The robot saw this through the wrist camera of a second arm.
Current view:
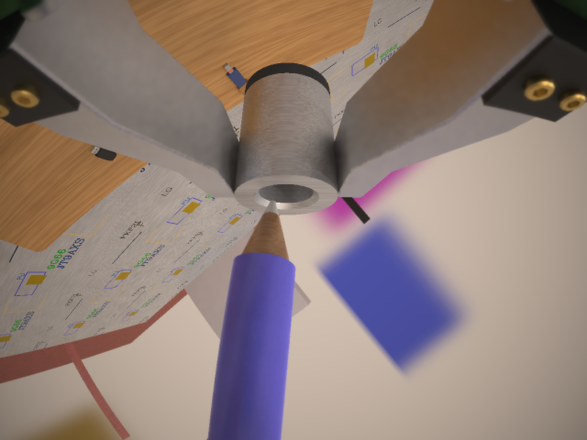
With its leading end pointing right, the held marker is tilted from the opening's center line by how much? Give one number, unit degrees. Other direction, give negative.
5
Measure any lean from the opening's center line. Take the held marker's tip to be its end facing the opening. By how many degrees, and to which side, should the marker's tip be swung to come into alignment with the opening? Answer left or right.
5 degrees, left
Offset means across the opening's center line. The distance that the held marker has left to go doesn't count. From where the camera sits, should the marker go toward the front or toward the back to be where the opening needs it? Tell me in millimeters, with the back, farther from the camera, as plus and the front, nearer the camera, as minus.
+3.5 mm
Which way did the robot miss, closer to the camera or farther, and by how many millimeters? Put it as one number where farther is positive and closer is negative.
-3.5 mm
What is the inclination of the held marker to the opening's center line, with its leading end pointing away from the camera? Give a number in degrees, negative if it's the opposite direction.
13
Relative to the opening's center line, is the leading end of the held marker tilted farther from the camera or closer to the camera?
farther
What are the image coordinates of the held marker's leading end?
(272, 202)
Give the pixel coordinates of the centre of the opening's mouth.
(286, 198)
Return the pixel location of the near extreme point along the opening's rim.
(286, 186)
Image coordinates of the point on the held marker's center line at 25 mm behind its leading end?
(263, 271)
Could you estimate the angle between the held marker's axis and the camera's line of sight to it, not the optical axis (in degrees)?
56
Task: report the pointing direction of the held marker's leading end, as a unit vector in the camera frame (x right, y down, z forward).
[0.08, -0.85, 0.52]
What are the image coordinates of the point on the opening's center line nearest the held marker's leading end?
(286, 205)
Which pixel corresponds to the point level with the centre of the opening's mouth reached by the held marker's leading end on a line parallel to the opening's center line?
(273, 193)
